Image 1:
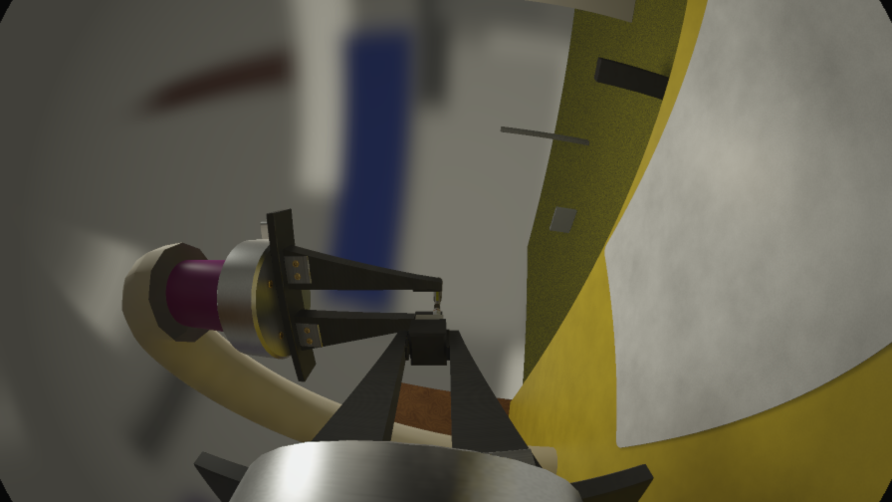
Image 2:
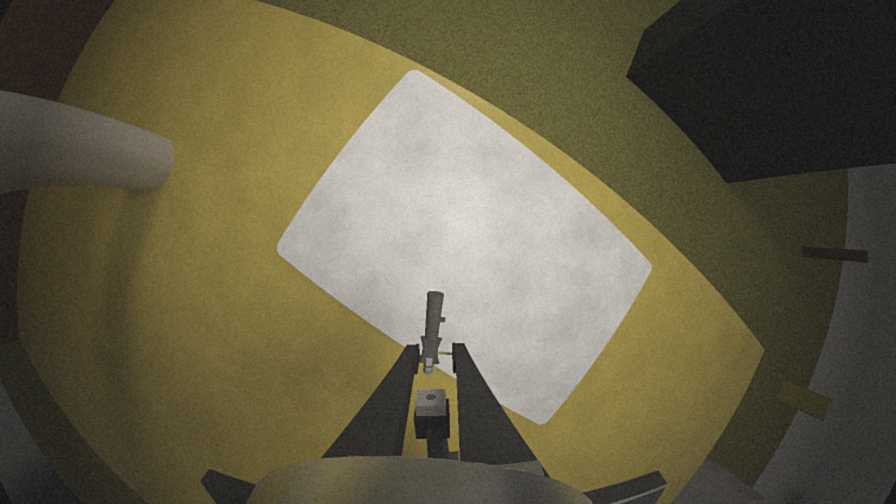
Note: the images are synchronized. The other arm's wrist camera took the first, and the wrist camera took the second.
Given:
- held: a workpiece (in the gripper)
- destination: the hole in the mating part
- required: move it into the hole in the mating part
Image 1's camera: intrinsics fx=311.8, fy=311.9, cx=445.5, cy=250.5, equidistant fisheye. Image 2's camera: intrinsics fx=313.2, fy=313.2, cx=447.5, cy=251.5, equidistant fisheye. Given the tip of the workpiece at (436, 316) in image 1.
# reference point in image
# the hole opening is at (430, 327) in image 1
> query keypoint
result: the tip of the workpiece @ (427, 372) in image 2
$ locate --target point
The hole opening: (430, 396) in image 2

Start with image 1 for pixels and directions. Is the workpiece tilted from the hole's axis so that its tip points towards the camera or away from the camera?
away

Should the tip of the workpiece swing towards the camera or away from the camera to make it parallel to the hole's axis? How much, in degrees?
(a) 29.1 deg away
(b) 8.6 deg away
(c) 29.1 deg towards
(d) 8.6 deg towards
d

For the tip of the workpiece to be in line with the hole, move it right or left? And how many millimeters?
left, 3.1 mm

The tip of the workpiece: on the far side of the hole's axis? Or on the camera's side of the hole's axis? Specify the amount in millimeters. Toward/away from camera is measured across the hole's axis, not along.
far side, 0.3 mm

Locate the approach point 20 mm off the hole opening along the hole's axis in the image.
(431, 311)

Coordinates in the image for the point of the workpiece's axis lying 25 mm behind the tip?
(437, 294)

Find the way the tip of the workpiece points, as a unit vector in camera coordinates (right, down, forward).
[0.00, 0.38, -0.92]

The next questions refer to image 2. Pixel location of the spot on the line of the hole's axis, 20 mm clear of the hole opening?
(427, 364)

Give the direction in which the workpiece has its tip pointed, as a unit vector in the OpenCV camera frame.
[-0.11, 0.97, 0.20]

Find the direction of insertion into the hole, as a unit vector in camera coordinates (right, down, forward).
[0.04, 0.98, 0.20]

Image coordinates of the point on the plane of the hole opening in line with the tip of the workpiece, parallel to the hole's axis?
(429, 393)

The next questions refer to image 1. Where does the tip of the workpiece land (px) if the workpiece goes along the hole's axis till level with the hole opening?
(436, 328)

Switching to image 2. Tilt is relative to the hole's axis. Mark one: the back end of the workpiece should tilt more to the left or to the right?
left

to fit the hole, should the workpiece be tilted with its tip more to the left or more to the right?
right
